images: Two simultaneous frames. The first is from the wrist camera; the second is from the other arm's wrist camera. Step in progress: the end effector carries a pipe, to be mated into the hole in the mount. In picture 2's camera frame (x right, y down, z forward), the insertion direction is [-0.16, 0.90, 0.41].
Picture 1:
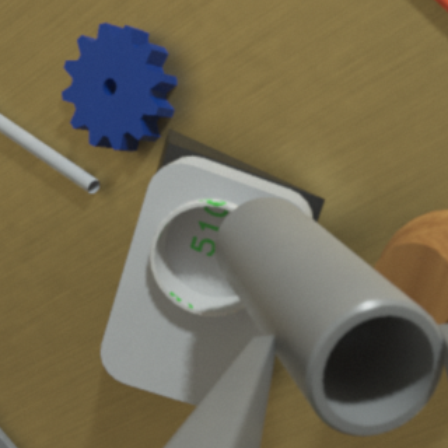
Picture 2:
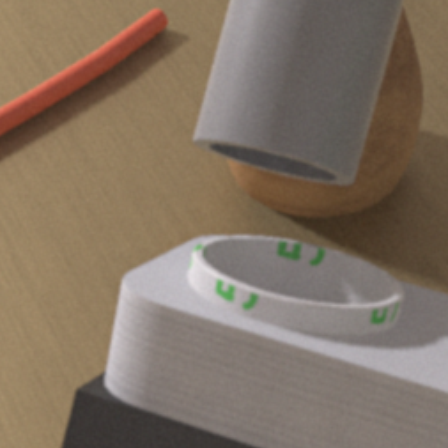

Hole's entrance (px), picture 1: (210, 260)
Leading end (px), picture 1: (265, 246)
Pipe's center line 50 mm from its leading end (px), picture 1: (315, 300)
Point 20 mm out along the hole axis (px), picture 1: (199, 275)
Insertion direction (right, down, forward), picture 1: [-0.07, -0.28, 0.96]
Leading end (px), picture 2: (272, 162)
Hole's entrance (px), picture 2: (298, 269)
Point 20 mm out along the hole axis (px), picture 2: (322, 163)
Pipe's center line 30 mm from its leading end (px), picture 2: (315, 7)
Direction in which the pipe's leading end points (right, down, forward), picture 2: [-0.26, 0.96, 0.09]
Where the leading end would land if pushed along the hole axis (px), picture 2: (257, 233)
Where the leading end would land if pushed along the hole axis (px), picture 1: (269, 237)
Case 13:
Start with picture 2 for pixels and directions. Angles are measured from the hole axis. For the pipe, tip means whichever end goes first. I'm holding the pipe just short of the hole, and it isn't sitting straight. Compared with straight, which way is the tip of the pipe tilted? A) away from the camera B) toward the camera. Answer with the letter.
B
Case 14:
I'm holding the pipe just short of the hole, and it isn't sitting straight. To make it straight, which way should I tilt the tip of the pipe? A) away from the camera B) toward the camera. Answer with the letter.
A
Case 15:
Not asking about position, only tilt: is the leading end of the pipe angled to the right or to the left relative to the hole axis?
Left
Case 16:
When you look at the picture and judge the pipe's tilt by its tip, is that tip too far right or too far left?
The tip is too far left.
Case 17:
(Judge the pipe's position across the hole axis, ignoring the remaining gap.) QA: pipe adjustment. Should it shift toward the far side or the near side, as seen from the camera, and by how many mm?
Near side, 19 mm
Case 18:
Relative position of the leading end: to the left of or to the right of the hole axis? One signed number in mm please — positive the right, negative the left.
-9
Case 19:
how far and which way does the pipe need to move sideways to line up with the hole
9 mm right
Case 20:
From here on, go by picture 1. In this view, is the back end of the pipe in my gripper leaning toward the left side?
No
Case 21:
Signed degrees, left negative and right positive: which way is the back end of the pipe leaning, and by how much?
+19.4°
